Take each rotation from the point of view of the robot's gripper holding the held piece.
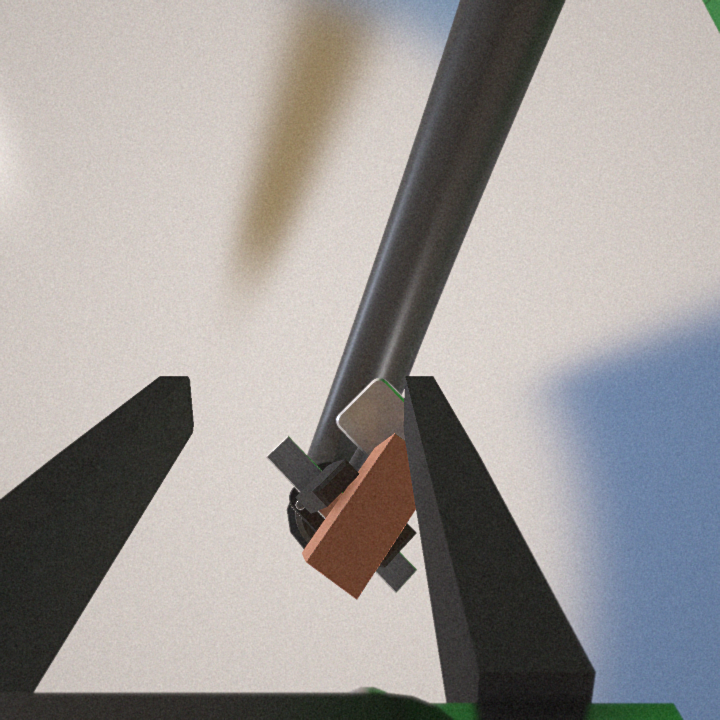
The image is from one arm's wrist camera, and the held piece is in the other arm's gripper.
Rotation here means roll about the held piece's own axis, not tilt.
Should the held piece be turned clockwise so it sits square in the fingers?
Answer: no
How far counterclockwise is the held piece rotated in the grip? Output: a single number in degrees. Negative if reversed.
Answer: -10
